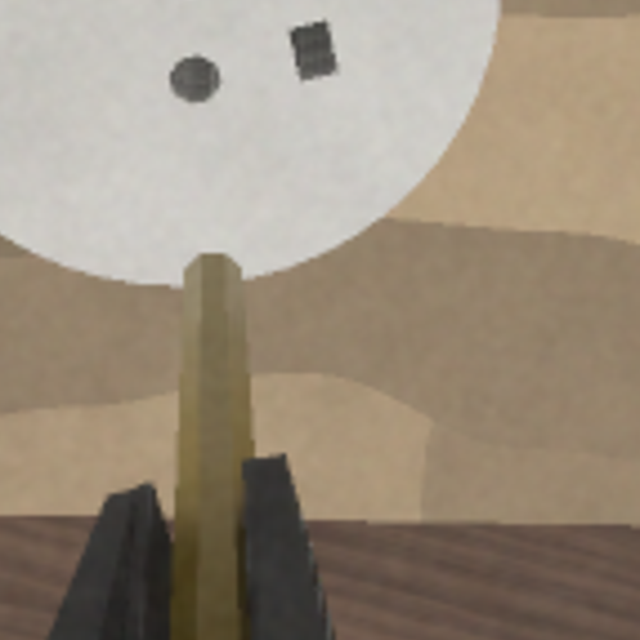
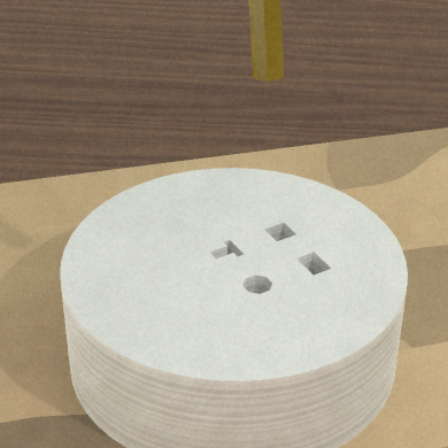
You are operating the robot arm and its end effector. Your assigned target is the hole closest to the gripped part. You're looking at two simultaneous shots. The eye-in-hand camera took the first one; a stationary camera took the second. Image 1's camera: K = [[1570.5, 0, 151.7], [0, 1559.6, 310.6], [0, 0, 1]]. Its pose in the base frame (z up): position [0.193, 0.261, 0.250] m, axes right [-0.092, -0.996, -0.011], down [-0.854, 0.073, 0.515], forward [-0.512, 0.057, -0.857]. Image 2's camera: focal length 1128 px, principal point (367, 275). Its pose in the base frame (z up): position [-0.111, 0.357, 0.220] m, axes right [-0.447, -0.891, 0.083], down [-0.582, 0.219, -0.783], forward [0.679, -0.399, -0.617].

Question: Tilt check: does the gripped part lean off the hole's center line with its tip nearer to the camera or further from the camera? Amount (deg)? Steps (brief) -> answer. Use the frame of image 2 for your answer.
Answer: If it were straight, the gripped part would be seen about 62° from end-on
It's seen about 72° from end-on
Its rear end leans 72 - 62 = 10° further from the camera, so its tip points nearer to the camera
Answer: nearer, 10 degrees

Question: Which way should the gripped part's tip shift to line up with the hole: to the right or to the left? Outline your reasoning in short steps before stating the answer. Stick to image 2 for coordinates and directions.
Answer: Tip at (268, 76), hole at (257, 284)
Gap along the axis ≈ 60.9 mm
Pushed straight in, it lands at (261, 282)
Its miss has a component of 4.1 px to the right
Scale that way ≈ 3.81 px/mm
Offset = 4.1 / 3.81 = 1.1 mm
Answer: left

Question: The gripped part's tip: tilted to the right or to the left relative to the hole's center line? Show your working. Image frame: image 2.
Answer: Tip at (268, 76)
10 mm back along its center line: (266, 33)
If it were straight, that would be at (269, 36)
The difference has a component of 3.5 px to the left
At about 4.45 px/mm, that's 3.5 / 4.45 = 0.8 mm
Its rear end leans asin(0.8 / 10) = 5° that way, so its tip points to the right
Answer: right
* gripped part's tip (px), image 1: (213, 280)
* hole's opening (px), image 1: (195, 79)
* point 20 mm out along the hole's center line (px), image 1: (196, 136)
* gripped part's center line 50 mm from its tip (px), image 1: (216, 471)
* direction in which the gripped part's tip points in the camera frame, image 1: [0.03, -0.34, 0.94]
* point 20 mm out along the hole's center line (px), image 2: (259, 222)
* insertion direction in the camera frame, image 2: [-0.08, 0.78, 0.62]
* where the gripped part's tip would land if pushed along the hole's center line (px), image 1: (204, 76)

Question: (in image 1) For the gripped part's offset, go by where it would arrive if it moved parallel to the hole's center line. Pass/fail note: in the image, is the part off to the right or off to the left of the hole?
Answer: Off to the right

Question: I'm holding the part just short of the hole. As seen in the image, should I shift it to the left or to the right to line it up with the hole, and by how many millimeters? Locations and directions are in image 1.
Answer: To the left, 1.4 mm
